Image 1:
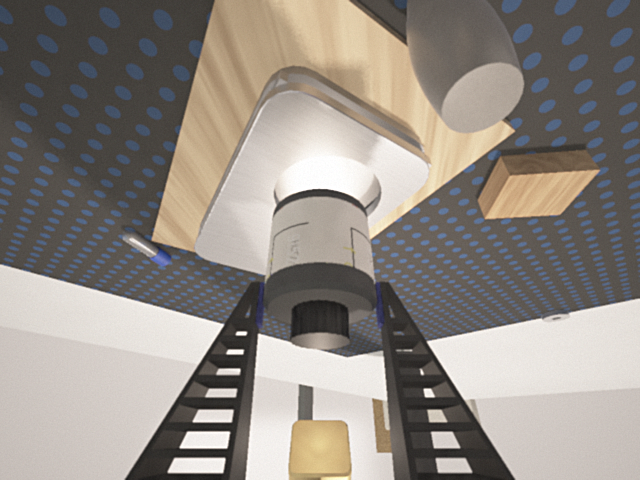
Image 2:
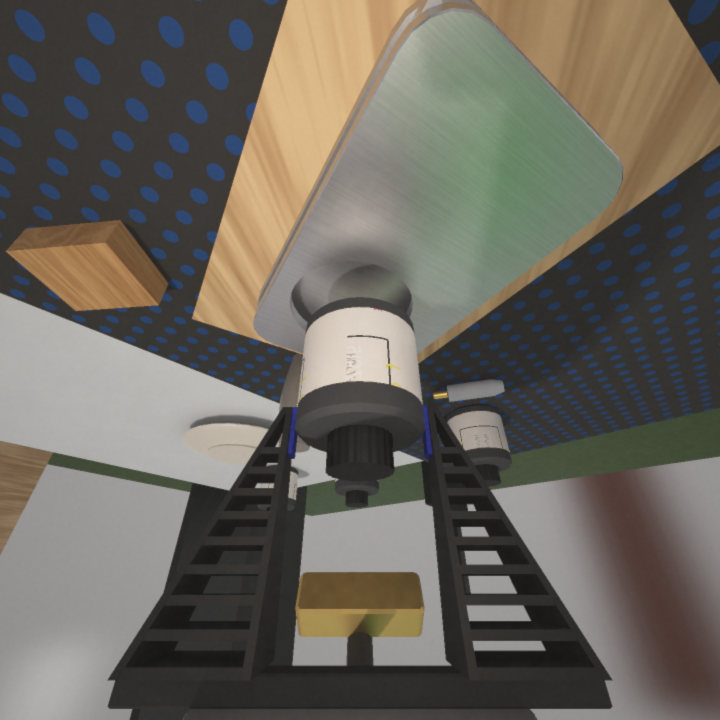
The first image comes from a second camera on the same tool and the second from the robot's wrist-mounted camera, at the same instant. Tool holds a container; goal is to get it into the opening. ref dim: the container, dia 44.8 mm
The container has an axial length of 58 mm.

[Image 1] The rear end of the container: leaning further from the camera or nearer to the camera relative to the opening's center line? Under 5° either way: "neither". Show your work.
If it were straight, the container would be seen about 52° from end-on
It's seen about 52° from end-on
Its rear end leans 52 - 52 = 0°
So: neither
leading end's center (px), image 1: (319, 217)
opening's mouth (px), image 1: (327, 198)
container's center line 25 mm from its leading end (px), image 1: (319, 263)
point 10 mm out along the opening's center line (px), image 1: (327, 213)
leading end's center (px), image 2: (360, 331)
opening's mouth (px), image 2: (351, 309)
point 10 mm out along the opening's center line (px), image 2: (351, 327)
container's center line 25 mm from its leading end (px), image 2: (360, 383)
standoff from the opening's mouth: 12.2 mm
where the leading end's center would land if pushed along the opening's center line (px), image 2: (360, 309)
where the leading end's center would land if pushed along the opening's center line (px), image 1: (319, 198)
